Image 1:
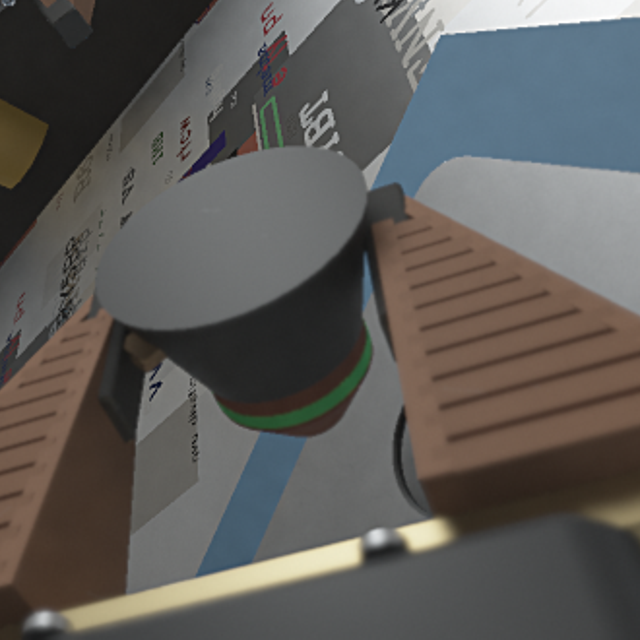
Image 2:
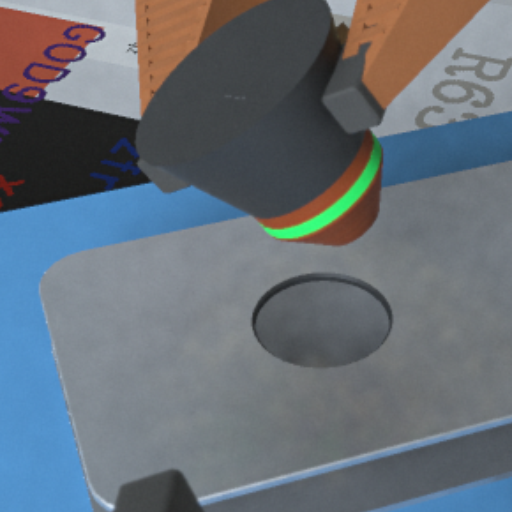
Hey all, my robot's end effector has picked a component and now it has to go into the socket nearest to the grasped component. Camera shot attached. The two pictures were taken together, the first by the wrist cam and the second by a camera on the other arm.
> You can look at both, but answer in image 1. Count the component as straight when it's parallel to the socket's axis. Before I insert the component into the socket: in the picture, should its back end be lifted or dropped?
Dropped
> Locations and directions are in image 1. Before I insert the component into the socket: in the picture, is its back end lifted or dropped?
Lifted
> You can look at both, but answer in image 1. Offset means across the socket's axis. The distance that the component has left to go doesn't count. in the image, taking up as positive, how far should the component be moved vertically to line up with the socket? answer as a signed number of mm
+5.4 mm
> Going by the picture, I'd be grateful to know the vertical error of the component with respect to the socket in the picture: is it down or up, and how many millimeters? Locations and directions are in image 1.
Down, 5.4 mm
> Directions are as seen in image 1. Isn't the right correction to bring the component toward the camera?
Yes
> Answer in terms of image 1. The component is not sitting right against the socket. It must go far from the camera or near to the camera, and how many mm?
Near to the camera, by 4.7 mm.
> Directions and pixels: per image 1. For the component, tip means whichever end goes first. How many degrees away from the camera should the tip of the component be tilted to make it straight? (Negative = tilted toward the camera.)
-15°
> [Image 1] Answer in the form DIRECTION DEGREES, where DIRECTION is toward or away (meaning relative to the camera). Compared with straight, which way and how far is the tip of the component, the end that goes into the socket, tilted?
away 15
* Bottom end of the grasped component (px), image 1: (312, 408)
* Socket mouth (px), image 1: (451, 435)
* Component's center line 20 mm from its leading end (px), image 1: (274, 327)
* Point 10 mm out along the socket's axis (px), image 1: (414, 419)
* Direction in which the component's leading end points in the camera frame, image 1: [0.36, 0.81, 0.46]
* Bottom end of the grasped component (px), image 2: (352, 221)
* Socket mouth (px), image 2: (322, 318)
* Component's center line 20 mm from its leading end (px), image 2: (296, 155)
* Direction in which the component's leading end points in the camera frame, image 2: [0.54, 0.62, 0.58]
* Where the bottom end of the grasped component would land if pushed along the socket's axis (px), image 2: (353, 324)
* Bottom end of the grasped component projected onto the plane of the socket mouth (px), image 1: (425, 455)
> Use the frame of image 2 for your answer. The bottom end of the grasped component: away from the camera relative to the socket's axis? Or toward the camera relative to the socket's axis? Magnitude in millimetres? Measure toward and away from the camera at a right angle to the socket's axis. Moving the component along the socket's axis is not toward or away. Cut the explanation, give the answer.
2.3 mm toward
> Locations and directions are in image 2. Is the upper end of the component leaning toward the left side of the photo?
Yes
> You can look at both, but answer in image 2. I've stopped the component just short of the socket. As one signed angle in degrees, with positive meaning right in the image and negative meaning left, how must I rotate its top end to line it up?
33°
